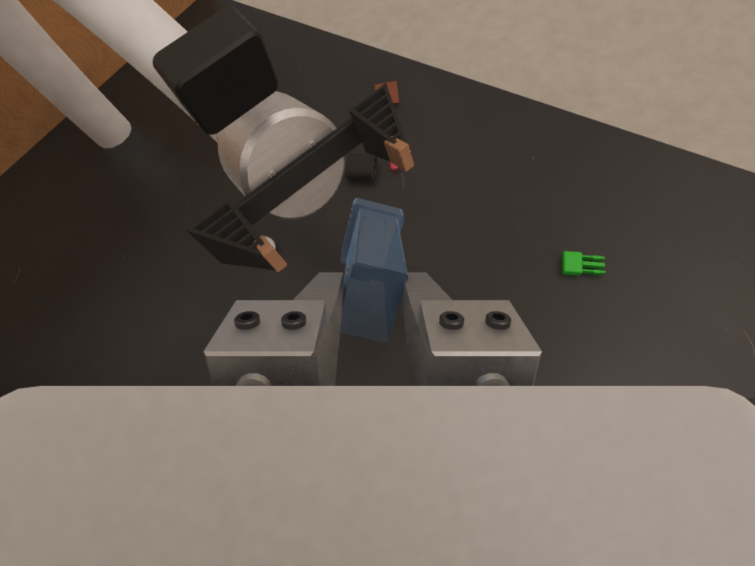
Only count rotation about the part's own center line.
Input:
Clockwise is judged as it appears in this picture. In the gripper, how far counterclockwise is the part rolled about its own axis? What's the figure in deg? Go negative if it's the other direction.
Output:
-14.5
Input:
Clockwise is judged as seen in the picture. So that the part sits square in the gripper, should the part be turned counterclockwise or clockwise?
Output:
Counterclockwise
